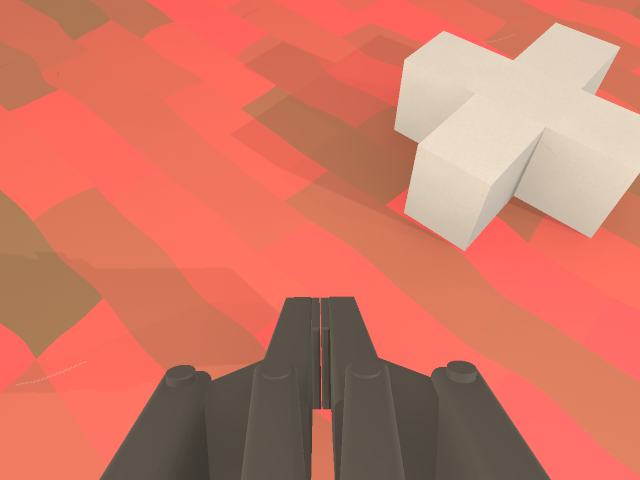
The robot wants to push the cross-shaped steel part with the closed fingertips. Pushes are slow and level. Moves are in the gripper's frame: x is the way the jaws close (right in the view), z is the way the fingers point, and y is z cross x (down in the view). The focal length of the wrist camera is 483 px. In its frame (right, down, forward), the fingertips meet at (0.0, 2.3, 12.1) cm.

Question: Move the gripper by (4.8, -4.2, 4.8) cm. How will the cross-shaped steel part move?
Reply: It slides, and turns clockwise by about 10° (seen from above).

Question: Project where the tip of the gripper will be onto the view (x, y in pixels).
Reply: (463, 151)
